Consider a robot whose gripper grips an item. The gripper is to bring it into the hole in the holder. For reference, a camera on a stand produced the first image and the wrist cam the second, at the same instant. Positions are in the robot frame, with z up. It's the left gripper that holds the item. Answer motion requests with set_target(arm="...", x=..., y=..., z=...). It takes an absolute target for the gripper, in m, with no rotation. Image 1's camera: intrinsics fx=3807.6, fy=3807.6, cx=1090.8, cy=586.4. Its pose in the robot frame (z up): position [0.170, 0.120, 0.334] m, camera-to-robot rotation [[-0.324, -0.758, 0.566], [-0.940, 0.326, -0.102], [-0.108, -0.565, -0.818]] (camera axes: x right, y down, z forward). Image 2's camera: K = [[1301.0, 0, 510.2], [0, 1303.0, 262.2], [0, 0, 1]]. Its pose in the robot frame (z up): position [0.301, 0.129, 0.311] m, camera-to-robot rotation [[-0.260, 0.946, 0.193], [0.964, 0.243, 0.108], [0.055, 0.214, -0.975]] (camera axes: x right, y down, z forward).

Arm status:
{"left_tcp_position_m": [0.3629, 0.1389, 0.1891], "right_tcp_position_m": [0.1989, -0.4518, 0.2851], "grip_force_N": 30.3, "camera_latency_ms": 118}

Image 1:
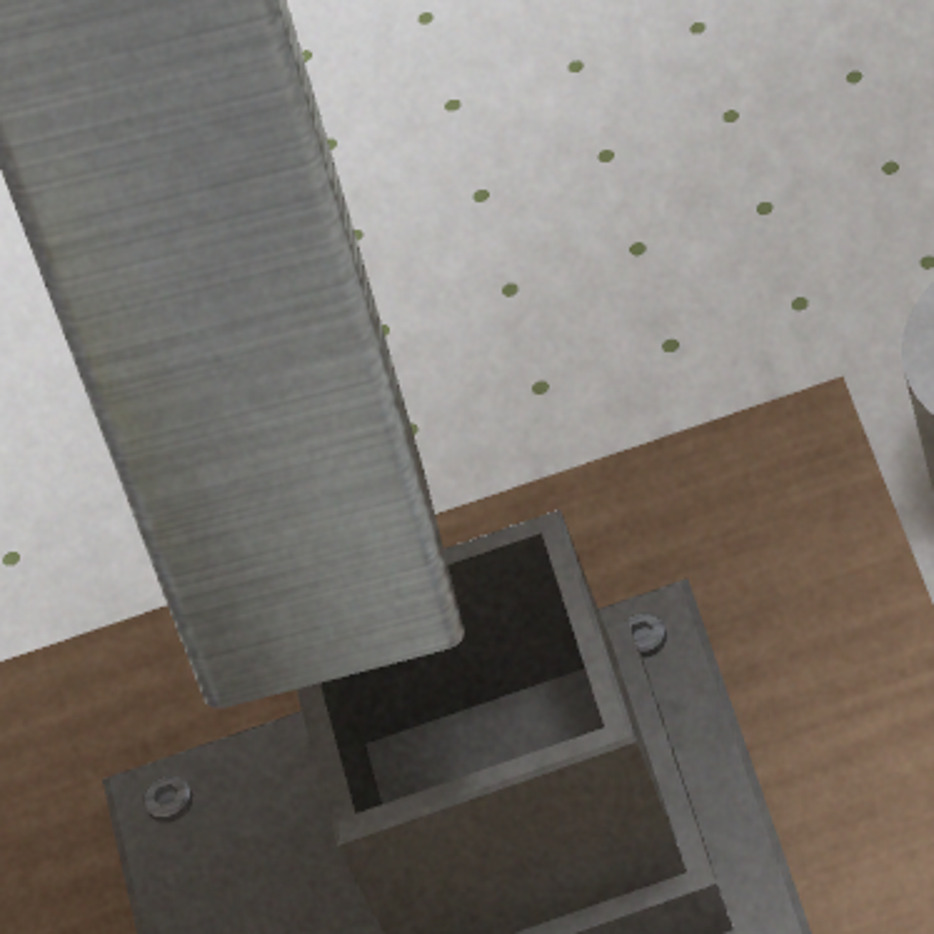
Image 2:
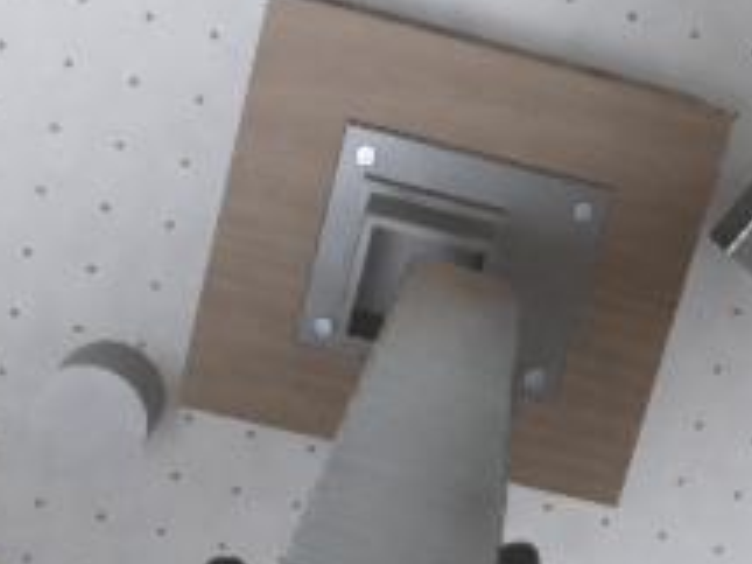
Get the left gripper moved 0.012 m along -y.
set_target(arm="left", x=0.3629, y=0.1269, z=0.1891)
